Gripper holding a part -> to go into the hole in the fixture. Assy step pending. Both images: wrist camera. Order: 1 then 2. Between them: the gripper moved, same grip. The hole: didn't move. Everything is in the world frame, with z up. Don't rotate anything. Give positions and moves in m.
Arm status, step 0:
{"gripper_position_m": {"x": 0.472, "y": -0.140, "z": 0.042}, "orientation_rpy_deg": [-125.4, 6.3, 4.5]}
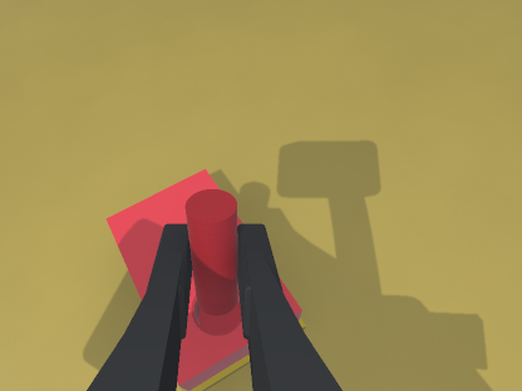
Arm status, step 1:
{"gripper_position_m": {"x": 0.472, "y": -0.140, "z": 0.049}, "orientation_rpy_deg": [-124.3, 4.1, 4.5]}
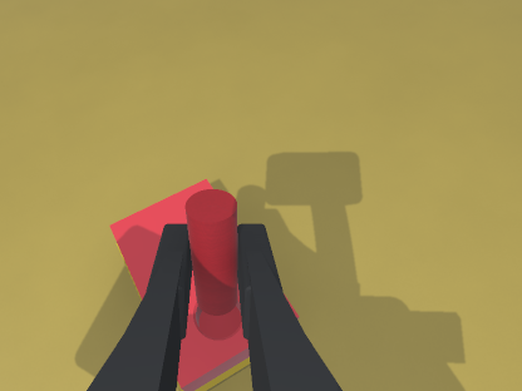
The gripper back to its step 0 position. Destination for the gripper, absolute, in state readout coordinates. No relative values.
{"x": 0.472, "y": -0.140, "z": 0.042}
